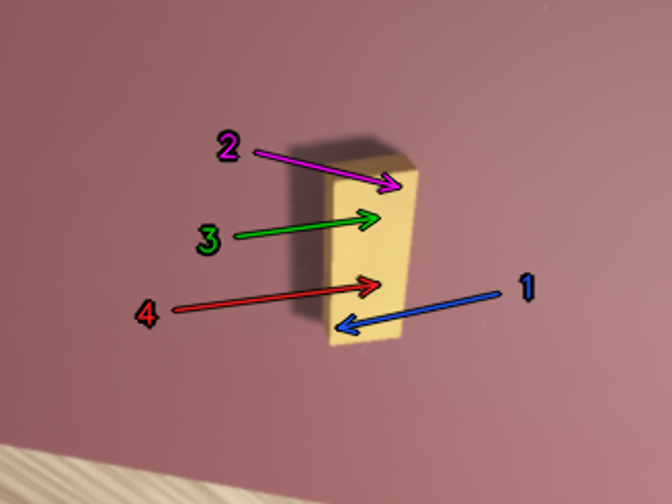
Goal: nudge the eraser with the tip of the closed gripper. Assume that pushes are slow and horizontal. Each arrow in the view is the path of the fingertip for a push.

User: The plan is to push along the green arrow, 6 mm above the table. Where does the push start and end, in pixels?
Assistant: From (236, 236) to (376, 218)

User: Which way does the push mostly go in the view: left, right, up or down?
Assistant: right

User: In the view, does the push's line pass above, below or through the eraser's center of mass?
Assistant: Above it

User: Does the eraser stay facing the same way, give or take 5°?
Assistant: No.
